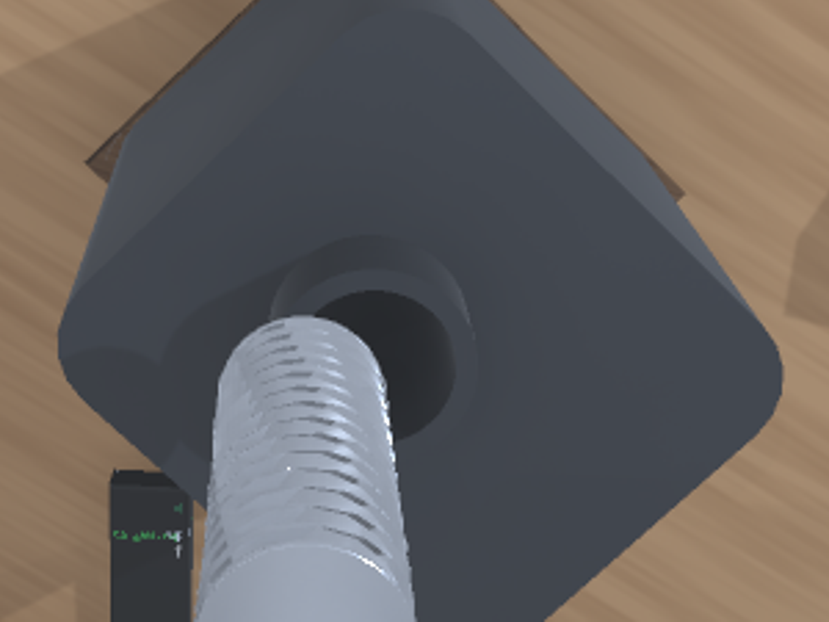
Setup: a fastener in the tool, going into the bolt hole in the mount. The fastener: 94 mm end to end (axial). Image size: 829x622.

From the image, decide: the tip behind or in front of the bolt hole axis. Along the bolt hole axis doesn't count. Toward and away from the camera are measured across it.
In front
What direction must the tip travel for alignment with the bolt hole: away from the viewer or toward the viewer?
Away
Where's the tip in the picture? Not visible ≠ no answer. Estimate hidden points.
[302, 390]
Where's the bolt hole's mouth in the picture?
[373, 368]
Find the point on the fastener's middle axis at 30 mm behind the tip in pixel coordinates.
[304, 538]
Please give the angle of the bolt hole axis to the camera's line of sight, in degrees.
27°
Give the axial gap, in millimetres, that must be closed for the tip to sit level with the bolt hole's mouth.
7.5 mm
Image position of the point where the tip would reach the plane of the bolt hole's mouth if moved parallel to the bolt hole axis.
[301, 361]
